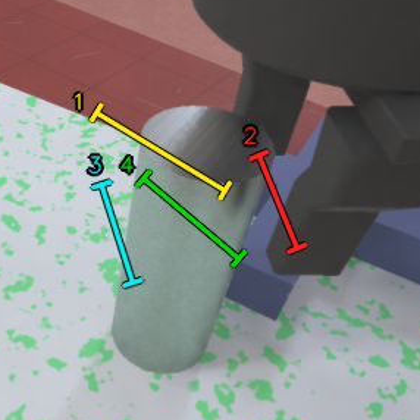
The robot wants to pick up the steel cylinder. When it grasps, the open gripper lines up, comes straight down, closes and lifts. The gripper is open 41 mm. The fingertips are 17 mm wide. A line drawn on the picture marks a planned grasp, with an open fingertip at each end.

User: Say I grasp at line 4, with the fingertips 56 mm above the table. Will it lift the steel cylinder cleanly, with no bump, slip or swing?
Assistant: Yes
